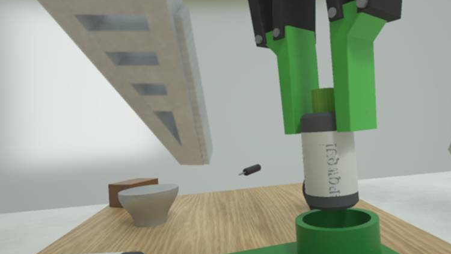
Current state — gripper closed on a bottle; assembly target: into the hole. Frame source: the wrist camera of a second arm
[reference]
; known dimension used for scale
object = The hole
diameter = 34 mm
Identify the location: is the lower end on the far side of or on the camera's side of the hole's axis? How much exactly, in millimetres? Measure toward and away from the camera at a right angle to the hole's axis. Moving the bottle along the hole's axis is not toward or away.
far side, 2.2 mm
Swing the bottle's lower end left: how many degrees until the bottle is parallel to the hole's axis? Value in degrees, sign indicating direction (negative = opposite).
0
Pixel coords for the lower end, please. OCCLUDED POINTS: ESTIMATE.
(332, 204)
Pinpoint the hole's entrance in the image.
(336, 217)
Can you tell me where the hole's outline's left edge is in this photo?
(302, 218)
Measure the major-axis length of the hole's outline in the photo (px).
69 px
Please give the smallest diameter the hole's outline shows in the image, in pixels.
19 px
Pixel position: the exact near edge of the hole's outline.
(337, 228)
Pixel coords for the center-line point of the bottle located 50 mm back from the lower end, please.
(325, 106)
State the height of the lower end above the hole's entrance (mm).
5.9 mm
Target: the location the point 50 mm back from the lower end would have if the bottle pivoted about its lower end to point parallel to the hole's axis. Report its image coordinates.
(325, 106)
